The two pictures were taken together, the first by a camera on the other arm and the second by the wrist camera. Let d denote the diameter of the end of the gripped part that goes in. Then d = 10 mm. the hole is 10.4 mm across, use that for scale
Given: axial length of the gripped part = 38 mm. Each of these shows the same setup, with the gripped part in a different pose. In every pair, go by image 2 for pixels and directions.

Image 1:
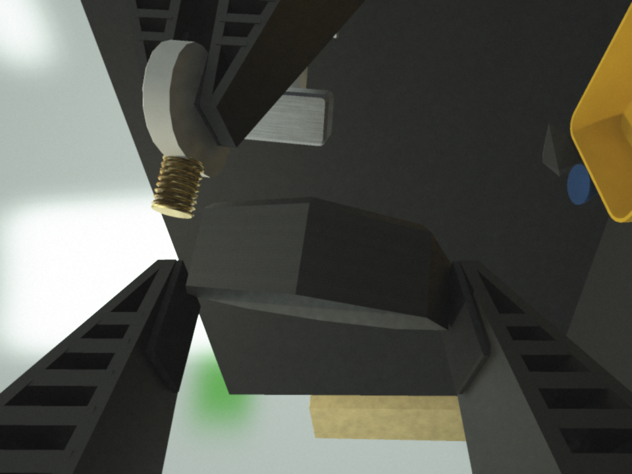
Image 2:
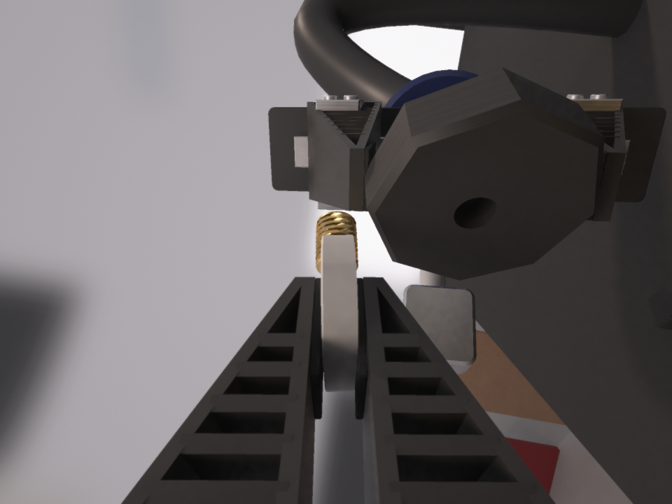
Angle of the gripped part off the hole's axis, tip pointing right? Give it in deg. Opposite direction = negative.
-0.5

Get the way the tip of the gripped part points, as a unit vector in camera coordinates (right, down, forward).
[-0.02, -0.79, 0.61]

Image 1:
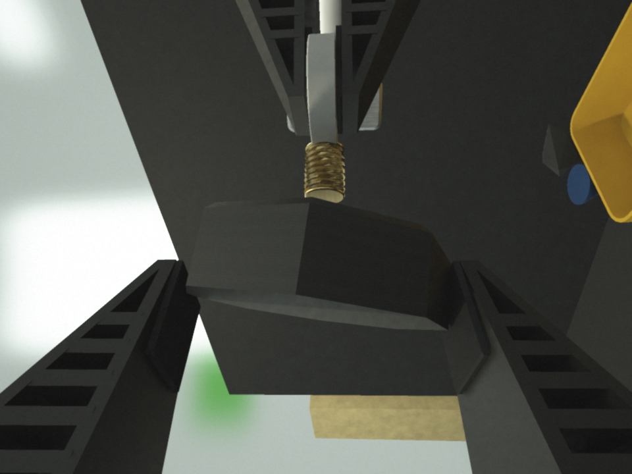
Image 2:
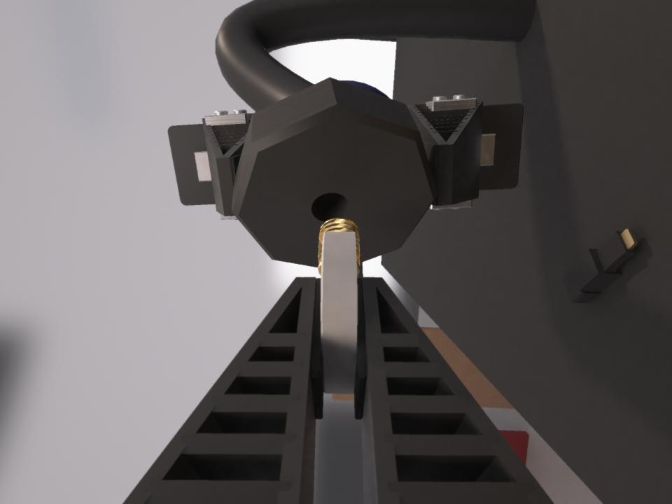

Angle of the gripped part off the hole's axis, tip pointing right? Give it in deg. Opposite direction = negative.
7.2

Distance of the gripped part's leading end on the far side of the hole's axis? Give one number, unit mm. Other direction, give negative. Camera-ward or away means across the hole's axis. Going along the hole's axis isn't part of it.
-2

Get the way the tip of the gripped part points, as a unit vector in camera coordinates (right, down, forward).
[0.01, -0.71, 0.70]
